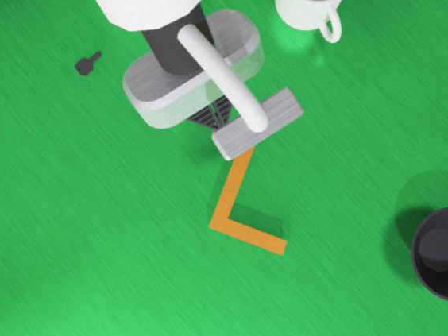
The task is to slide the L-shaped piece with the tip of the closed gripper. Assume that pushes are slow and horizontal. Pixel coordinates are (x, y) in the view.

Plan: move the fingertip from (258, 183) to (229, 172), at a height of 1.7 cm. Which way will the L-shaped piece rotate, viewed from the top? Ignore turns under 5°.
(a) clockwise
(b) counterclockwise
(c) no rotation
b
